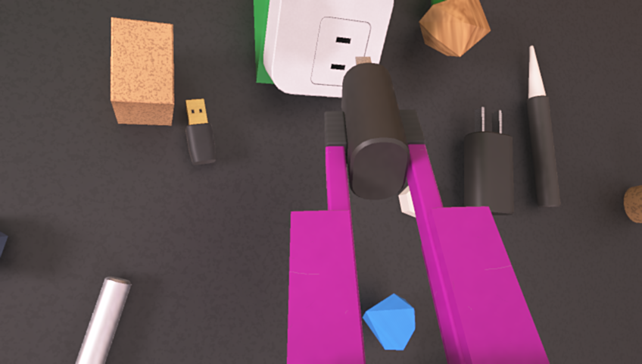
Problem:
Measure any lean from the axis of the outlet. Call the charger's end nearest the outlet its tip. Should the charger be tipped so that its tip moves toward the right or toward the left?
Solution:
Its tip should move toward the left.

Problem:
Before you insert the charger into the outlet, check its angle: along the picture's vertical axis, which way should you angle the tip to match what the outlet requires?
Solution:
Down

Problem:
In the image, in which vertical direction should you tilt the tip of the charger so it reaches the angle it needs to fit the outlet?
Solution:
Down

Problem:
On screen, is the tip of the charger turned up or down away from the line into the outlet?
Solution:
up

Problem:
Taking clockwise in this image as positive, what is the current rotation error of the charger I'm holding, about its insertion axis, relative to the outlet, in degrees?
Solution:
-13°

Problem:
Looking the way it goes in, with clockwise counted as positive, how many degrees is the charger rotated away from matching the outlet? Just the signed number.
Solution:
-13

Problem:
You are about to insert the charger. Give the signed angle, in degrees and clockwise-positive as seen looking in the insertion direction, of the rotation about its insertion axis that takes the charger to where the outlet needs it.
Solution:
+13°
